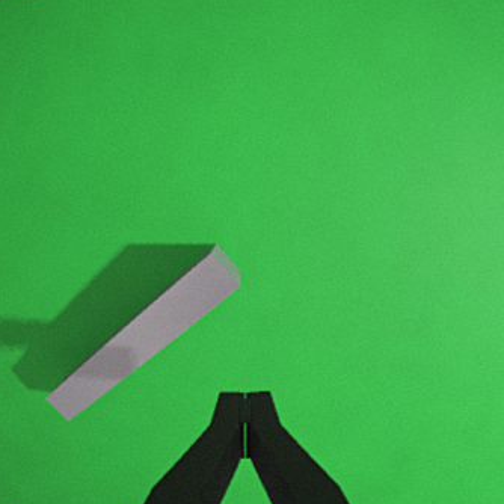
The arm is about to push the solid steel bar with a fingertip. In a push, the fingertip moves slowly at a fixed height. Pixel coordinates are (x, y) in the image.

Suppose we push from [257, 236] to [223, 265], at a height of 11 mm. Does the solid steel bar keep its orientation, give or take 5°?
Yes
